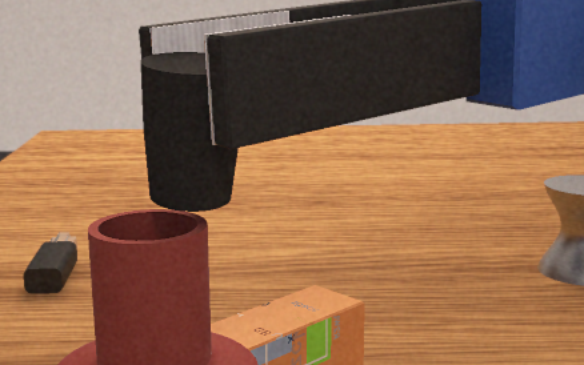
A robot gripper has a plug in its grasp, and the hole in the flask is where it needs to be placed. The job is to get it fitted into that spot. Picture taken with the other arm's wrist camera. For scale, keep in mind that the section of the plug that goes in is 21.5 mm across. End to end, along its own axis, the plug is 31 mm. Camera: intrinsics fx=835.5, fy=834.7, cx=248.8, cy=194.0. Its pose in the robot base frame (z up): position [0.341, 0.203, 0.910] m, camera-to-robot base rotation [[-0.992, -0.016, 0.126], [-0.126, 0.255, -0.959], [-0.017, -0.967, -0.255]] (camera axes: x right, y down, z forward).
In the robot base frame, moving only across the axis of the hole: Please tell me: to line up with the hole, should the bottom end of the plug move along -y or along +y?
+y

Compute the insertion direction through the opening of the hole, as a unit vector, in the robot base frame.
[0.00, 0.00, -1.00]

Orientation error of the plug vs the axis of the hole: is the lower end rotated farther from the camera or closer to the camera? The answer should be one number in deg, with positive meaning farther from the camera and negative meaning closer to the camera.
6

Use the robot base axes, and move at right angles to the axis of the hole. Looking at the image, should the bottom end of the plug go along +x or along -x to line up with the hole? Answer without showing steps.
+x

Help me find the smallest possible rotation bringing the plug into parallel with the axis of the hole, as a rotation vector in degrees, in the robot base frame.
[5, 4, 0]

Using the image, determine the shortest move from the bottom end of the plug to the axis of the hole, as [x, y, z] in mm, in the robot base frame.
[8.5, 6.5, 0.0]

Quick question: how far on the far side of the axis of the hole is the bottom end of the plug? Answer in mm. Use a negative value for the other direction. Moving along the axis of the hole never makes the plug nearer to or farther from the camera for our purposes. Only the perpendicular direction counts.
4.4

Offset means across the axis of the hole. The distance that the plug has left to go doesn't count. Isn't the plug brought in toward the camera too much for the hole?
No

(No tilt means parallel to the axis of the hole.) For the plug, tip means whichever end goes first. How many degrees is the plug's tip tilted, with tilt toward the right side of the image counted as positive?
-3°

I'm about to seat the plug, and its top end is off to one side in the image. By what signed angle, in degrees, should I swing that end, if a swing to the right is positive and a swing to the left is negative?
-3°

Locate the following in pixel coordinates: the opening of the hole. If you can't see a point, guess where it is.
(148, 225)

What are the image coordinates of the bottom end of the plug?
(190, 196)

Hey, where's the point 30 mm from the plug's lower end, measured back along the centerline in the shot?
(193, 66)

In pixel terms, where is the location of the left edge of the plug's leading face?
(149, 196)

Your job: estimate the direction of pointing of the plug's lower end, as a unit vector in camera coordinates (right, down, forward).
[-0.05, 0.93, 0.35]

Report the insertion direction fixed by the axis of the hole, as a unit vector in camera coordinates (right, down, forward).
[0.02, 0.97, 0.25]

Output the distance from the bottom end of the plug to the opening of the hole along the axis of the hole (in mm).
5.1 mm

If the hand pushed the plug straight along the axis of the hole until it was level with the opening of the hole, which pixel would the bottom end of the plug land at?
(191, 217)

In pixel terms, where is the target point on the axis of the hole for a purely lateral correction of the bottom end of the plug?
(146, 203)

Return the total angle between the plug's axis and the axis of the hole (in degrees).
7°
